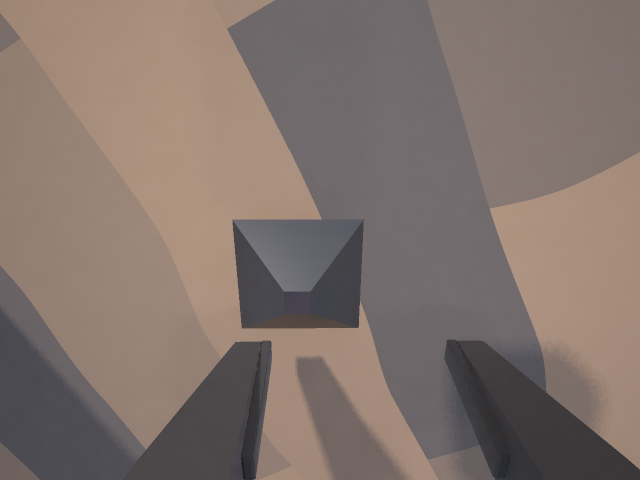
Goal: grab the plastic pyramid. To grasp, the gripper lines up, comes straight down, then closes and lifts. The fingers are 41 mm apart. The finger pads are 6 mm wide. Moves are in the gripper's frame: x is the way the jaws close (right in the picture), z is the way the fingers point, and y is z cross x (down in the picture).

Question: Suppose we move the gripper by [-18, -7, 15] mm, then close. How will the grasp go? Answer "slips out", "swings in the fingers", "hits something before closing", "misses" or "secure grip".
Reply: slips out

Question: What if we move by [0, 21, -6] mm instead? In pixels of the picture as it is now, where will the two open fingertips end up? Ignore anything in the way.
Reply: [273, 432] and [441, 431]

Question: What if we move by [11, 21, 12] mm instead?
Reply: [316, 383] and [461, 382]
